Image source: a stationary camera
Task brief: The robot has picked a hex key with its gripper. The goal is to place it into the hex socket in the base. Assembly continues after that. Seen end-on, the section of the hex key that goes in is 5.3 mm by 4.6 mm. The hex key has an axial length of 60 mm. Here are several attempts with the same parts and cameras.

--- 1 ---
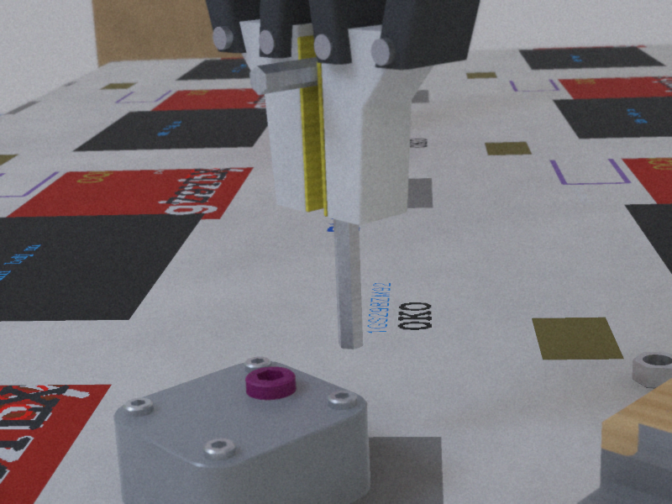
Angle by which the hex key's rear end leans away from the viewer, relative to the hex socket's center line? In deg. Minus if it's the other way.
0

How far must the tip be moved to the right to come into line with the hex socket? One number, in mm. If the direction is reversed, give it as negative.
-16

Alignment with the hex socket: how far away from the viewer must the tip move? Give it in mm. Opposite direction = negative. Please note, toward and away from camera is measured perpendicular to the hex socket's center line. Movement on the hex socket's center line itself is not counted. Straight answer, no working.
-13
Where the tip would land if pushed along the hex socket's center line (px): (350, 346)
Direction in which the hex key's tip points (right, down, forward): [0.04, 0.96, 0.28]

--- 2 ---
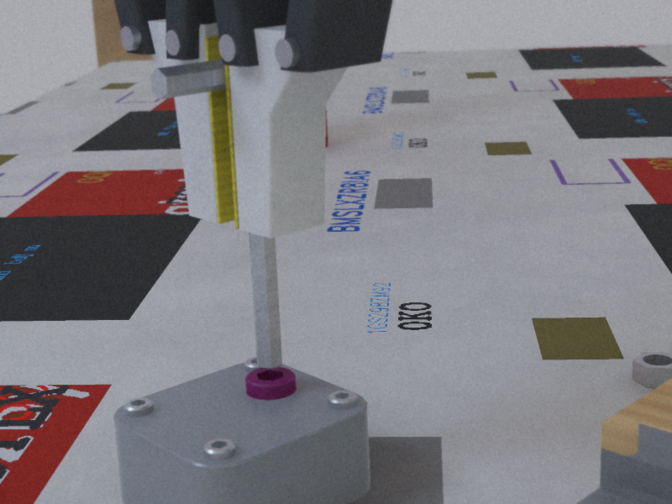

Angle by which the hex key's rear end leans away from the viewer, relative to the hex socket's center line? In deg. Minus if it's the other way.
0

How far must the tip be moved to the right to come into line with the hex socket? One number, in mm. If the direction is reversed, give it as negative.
0

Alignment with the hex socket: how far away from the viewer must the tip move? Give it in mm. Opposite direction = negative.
0
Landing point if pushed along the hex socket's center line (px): (270, 375)
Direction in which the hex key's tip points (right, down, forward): [0.04, 0.96, 0.28]

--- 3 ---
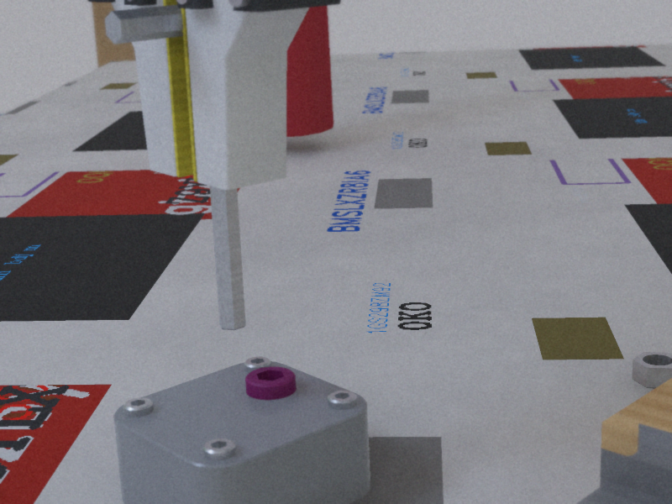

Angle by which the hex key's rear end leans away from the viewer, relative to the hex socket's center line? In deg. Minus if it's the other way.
0

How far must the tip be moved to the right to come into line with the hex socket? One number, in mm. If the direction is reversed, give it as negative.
7

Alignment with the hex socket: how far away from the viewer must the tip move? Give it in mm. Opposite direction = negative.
4
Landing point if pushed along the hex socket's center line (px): (236, 386)
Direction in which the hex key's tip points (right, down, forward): [0.04, 0.96, 0.28]

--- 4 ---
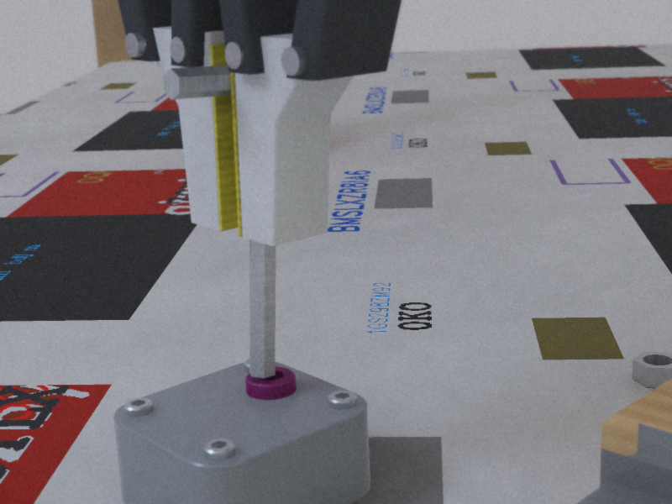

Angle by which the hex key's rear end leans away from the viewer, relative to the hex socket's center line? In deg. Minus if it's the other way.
2

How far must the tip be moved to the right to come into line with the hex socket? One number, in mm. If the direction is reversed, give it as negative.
2

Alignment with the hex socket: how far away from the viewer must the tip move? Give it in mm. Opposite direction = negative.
1
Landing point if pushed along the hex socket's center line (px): (262, 378)
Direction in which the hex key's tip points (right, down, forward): [-0.02, 0.97, 0.25]

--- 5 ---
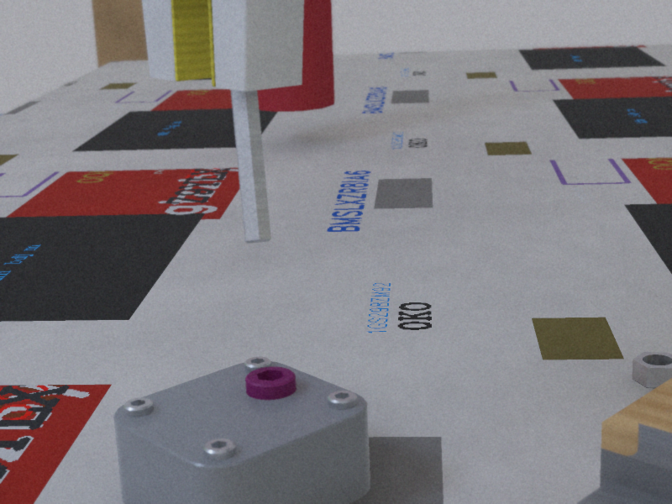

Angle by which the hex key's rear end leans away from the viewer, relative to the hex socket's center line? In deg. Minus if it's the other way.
19

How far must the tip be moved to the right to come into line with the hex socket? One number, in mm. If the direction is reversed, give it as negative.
1

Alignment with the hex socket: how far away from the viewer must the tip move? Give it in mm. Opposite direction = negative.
5
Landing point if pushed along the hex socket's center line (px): (266, 384)
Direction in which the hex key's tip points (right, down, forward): [0.10, 0.99, -0.04]

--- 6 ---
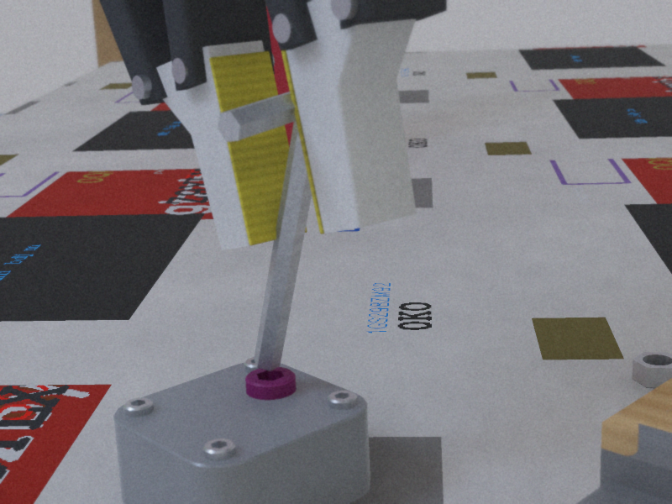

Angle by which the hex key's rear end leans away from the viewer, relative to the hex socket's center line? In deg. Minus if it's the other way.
-17

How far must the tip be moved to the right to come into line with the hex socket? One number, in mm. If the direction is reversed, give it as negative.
1

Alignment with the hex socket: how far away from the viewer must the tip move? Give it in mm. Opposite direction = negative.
-1
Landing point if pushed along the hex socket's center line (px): (267, 373)
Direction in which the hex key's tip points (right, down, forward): [-0.17, 0.83, 0.53]

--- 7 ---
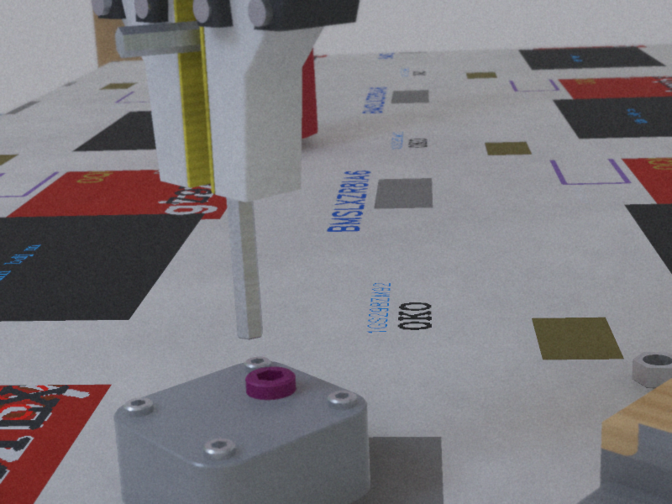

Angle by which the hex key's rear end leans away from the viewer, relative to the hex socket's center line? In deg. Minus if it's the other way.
3

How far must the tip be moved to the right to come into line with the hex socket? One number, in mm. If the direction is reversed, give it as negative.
3

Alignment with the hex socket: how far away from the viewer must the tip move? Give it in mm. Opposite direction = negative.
1
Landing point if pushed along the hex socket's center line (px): (253, 378)
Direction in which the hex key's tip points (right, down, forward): [0.06, 0.97, 0.24]

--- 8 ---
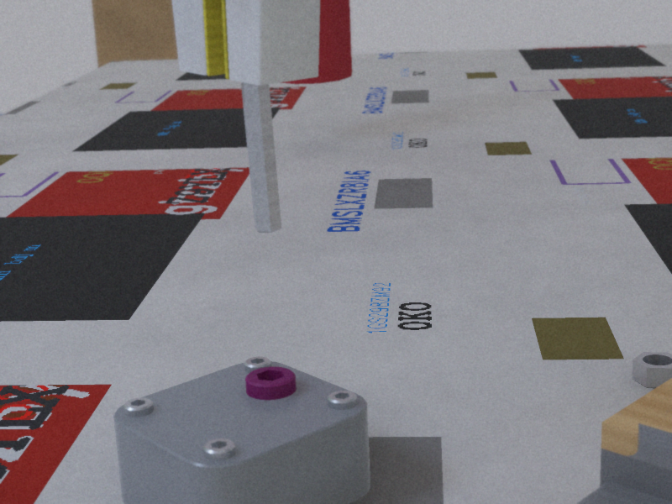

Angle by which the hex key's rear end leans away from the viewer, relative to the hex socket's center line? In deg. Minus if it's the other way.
-1

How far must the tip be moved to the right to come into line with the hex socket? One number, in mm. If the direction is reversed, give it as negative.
-1
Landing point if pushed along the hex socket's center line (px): (276, 374)
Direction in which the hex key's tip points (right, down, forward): [0.07, 0.95, 0.31]
